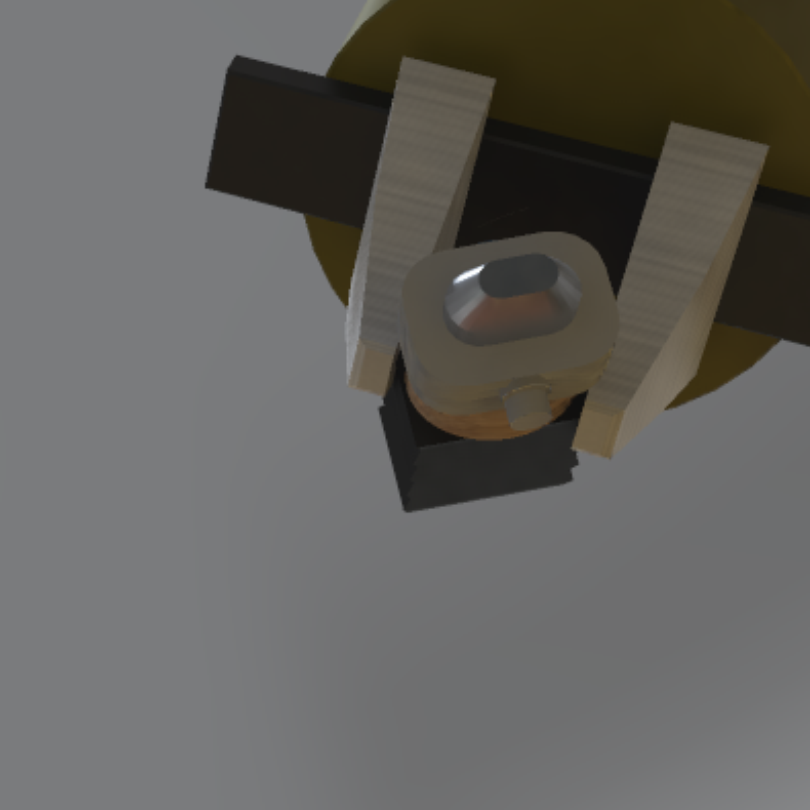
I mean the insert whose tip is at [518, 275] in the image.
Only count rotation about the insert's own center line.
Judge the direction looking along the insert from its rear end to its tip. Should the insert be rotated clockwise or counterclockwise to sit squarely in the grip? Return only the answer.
counterclockwise
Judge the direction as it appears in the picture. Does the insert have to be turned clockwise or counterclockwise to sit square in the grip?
clockwise
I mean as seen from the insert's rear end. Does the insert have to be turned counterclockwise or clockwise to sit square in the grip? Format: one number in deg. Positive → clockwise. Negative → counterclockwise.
-29
